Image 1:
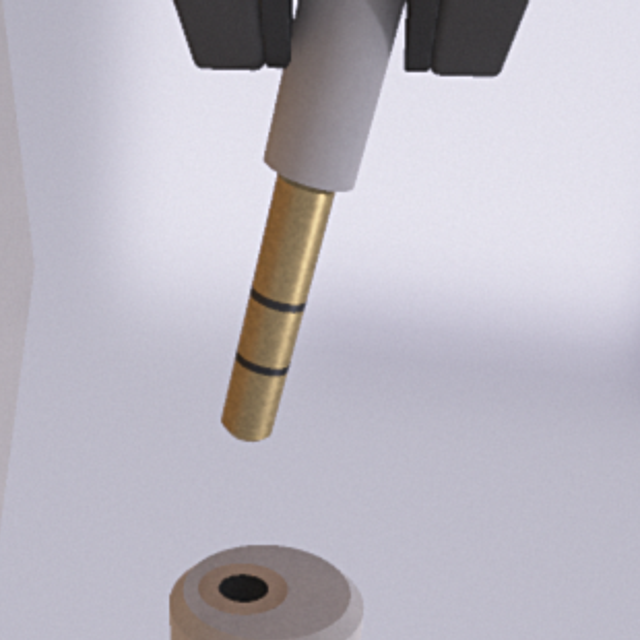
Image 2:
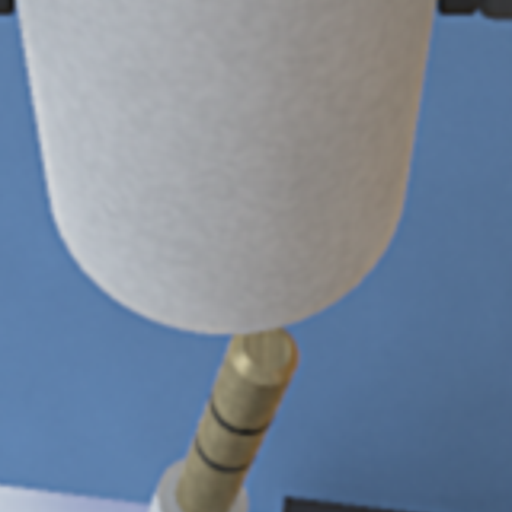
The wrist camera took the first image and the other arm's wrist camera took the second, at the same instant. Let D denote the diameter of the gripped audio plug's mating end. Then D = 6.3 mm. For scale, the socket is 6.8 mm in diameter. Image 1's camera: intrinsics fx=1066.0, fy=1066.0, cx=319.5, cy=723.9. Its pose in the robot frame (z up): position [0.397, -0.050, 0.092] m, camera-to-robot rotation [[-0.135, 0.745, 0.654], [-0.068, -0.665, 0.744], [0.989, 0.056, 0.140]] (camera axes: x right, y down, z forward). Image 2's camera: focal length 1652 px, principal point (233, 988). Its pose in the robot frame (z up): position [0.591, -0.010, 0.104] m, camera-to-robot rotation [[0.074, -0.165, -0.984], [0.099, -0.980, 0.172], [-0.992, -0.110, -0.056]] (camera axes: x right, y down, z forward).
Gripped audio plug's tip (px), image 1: (244, 432)
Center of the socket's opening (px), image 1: (243, 588)
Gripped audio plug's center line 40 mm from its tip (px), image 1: (335, 64)
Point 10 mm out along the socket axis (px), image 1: (244, 523)
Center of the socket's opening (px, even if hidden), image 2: (270, 189)
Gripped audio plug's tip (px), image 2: (267, 346)
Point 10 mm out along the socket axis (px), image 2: (267, 269)
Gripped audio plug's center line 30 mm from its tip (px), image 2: (202, 499)
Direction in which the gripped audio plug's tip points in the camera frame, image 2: [0.21, -0.17, -0.96]
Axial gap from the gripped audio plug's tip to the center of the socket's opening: 22.3 mm
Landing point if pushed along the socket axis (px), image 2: (273, 182)
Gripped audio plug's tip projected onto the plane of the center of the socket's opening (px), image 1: (242, 585)
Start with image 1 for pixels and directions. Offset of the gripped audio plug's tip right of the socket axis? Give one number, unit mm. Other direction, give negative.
-0.1
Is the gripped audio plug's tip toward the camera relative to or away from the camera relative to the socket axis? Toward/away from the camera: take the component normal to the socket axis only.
Away
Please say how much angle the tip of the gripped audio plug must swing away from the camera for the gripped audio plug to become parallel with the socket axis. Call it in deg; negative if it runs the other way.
-1
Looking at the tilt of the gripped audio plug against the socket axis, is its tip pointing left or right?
Left
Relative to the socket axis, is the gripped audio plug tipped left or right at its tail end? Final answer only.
Right
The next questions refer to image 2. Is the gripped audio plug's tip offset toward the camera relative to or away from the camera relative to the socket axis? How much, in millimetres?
Away, 0.6 mm
